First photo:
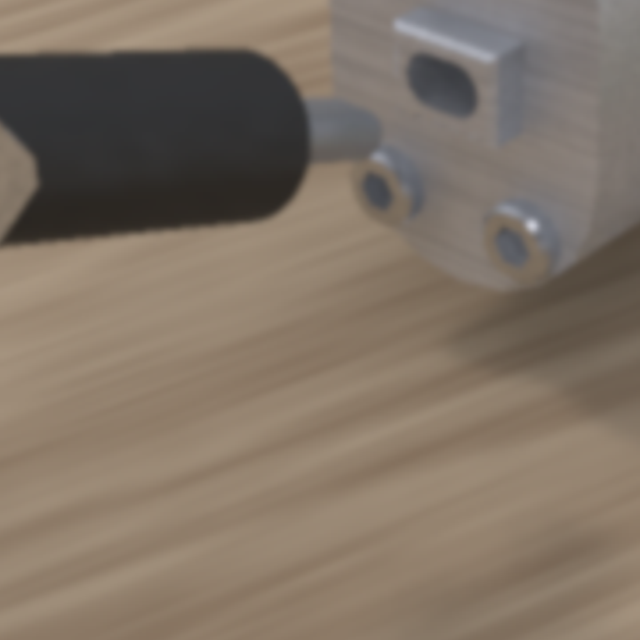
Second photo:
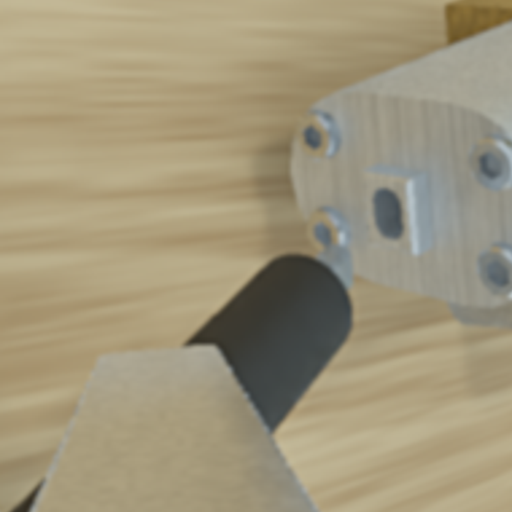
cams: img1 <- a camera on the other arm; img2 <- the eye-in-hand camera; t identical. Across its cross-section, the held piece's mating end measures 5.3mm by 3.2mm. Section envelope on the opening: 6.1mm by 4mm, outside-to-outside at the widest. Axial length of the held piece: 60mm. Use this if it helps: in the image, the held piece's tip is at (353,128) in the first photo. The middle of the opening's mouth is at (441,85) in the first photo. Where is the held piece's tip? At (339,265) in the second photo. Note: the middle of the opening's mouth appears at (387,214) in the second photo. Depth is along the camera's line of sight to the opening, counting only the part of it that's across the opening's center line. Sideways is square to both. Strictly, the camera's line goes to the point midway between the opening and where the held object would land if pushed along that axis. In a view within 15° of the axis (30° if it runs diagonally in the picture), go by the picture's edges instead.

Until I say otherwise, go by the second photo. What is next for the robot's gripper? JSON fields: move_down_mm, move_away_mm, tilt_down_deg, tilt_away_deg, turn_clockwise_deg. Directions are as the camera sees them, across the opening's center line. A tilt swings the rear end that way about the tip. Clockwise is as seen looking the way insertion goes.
{"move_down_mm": -2.3, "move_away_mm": 0.5, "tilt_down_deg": -10, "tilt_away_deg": 17, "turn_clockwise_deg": 0}

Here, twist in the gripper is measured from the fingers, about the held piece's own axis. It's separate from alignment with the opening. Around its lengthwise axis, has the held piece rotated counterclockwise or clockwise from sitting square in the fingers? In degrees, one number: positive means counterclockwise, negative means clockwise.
1
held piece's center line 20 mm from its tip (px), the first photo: (122,142)
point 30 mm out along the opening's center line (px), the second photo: (186,318)
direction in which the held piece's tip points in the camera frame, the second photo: [0.44, -0.28, 0.86]
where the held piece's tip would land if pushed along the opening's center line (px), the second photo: (401,231)
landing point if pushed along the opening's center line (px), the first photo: (462,69)
